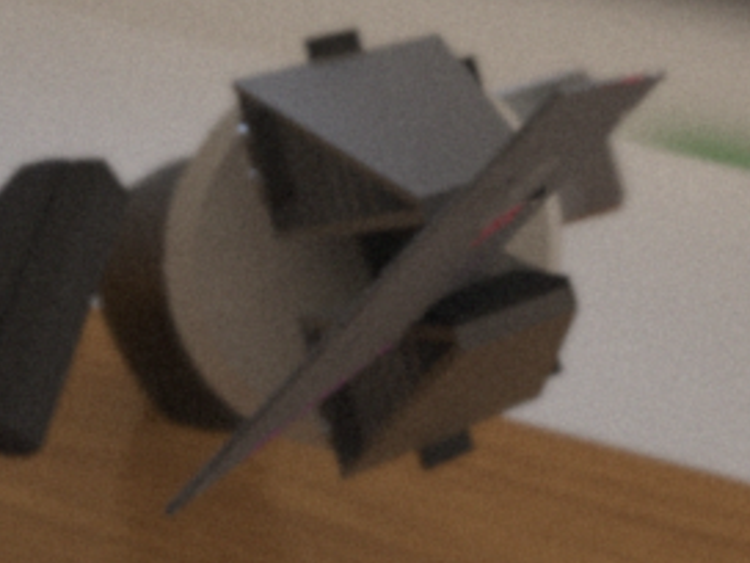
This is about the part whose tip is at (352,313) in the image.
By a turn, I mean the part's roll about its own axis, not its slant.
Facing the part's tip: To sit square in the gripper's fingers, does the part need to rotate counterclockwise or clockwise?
Clockwise

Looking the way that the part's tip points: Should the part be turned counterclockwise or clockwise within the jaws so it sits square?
Counterclockwise
